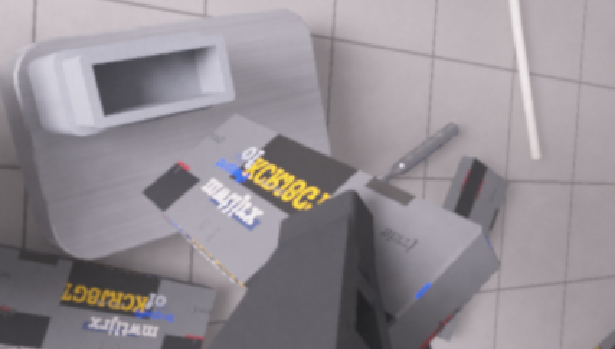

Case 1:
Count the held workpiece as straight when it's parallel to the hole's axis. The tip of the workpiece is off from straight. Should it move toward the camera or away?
toward

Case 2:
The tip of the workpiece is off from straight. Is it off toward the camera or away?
away

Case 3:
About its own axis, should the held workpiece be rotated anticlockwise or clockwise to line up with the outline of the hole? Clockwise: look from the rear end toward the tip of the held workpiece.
clockwise

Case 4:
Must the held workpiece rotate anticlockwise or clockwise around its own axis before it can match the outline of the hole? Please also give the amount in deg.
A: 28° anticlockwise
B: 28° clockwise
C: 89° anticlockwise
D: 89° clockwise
B

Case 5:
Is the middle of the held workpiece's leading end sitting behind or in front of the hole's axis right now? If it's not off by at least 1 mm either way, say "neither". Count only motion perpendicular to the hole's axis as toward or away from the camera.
behind

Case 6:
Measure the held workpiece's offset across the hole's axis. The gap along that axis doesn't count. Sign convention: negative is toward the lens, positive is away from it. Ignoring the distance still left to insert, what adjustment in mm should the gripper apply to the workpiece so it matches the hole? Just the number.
-4.5

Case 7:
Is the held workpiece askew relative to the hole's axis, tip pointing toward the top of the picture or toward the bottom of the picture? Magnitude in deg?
11° up

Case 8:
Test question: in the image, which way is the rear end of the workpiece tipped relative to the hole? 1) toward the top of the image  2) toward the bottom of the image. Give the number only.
2
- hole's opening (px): (162, 79)
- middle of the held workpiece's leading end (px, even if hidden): (199, 165)
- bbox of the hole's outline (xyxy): [91, 44, 225, 117]
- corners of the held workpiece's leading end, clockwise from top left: (143, 191), (234, 116), (251, 140), (164, 215)
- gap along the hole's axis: 11.3 mm
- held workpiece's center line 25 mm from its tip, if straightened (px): (251, 172)
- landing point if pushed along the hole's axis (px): (180, 162)
